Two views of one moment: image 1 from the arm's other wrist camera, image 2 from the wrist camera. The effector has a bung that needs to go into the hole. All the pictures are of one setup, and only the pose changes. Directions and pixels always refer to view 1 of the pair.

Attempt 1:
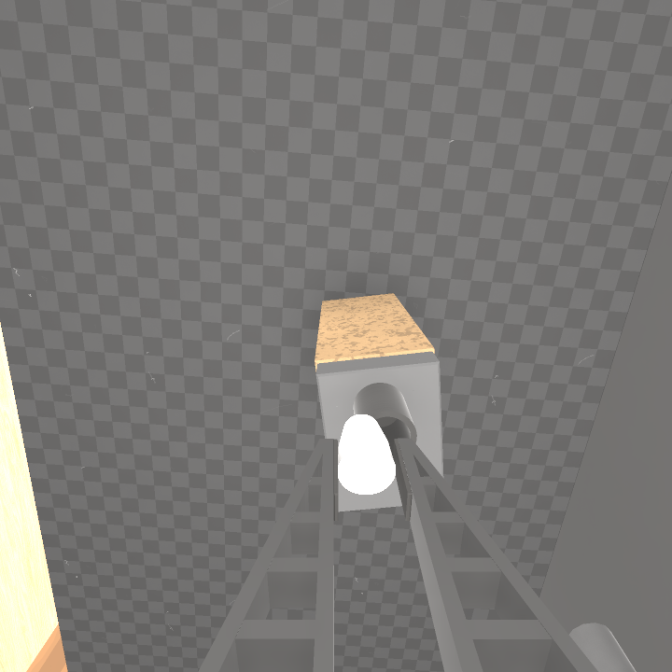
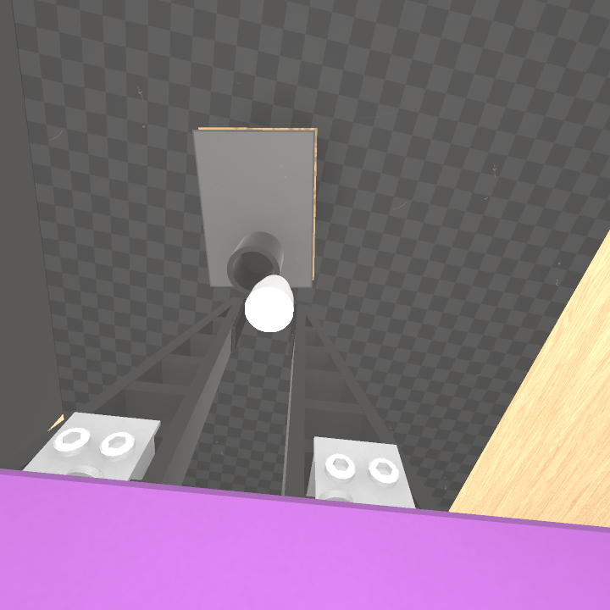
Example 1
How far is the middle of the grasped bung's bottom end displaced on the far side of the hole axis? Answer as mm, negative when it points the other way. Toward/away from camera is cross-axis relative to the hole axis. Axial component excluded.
-7.5
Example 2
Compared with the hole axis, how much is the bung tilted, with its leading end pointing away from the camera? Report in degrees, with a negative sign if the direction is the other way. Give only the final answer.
-3
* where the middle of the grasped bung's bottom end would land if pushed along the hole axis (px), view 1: (360, 424)
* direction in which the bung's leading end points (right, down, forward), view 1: [0.00, -0.35, 0.94]

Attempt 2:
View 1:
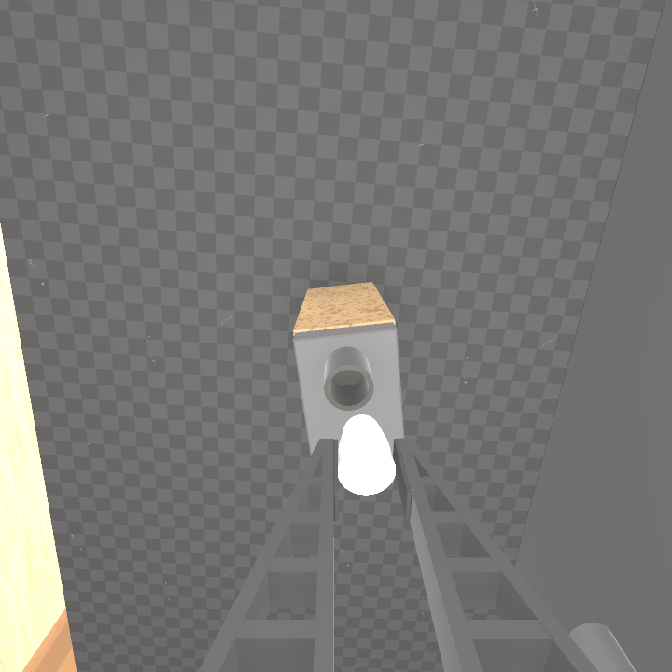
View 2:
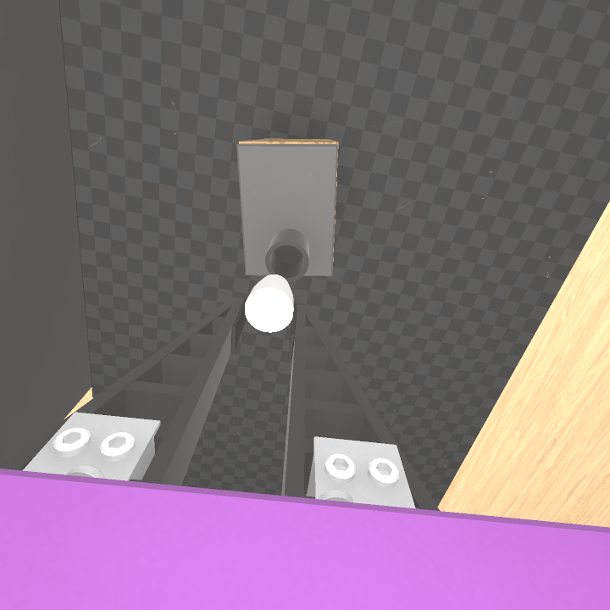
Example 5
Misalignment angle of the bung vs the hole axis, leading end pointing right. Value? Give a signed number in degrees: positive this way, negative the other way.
0
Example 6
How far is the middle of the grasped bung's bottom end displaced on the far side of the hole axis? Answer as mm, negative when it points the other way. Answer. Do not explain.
0.5
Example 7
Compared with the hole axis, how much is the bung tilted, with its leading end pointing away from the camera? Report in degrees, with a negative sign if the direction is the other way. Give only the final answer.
-2
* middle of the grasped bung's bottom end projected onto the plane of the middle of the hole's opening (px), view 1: (356, 388)
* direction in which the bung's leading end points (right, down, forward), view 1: [0.00, -0.33, 0.94]

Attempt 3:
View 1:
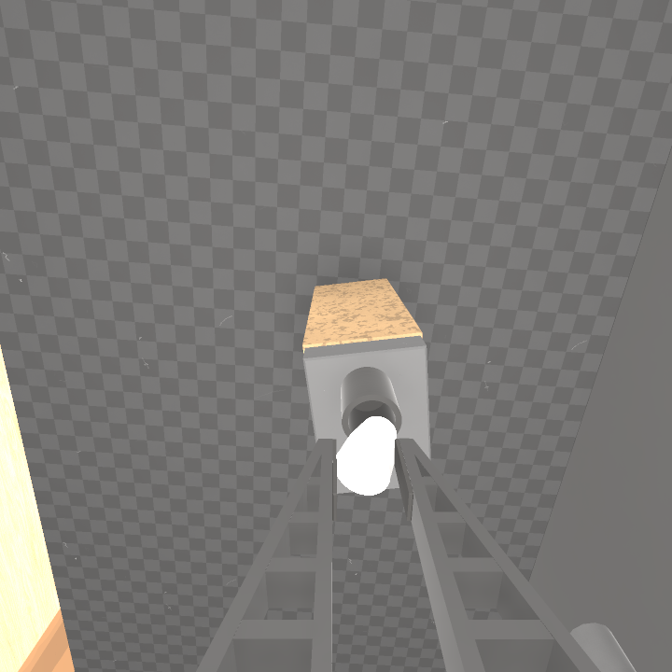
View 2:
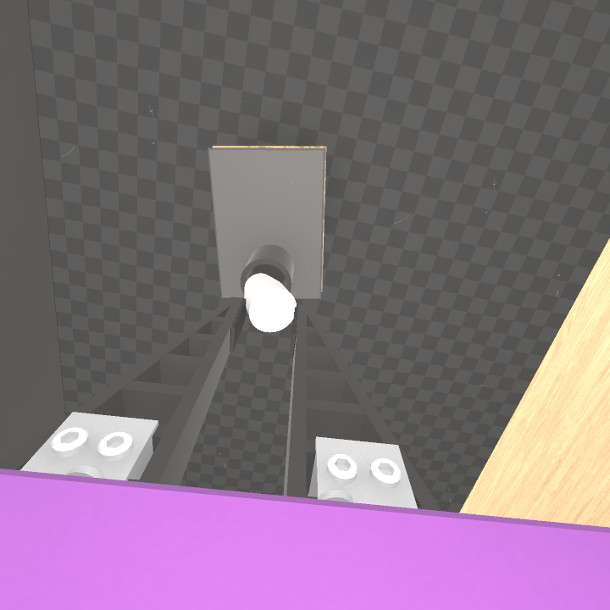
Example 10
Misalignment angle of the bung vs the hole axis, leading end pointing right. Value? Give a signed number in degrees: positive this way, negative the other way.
20
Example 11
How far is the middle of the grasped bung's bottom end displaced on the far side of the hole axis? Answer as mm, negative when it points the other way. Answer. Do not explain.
0.7
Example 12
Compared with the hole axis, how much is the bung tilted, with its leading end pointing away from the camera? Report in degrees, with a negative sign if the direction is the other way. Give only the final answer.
4
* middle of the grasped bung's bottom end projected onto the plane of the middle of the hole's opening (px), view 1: (377, 422)
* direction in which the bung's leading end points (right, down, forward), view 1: [0.35, -0.31, 0.89]
